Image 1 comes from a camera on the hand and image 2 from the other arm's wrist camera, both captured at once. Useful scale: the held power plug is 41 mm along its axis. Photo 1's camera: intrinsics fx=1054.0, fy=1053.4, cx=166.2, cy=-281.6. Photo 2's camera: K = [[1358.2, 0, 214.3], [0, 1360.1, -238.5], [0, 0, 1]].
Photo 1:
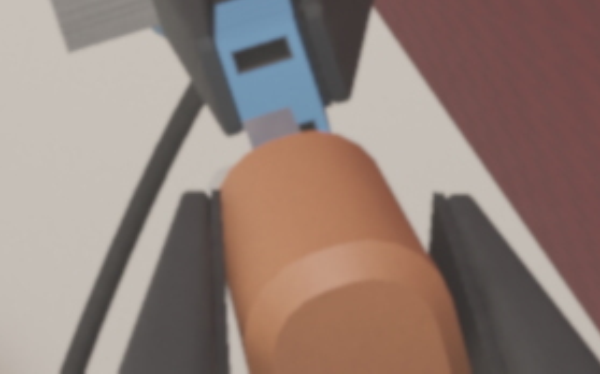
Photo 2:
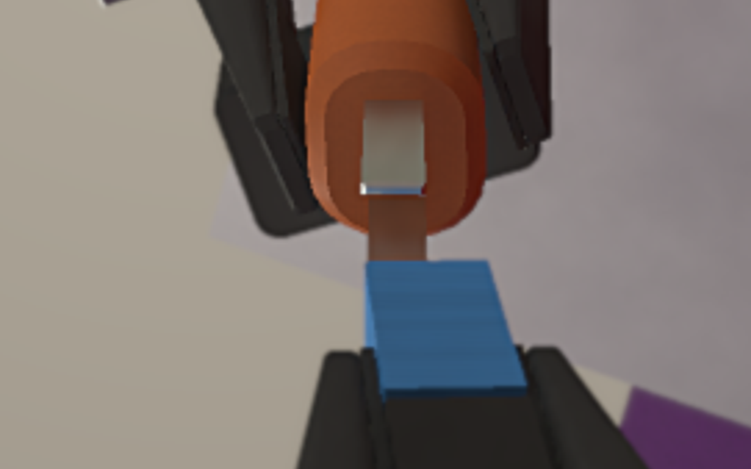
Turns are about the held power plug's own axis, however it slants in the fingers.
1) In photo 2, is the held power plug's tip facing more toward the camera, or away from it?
toward

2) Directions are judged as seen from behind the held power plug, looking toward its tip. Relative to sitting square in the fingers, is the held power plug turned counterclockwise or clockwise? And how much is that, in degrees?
counterclockwise, 16 degrees

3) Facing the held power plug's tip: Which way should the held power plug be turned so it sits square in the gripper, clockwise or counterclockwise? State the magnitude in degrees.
counterclockwise, 16 degrees
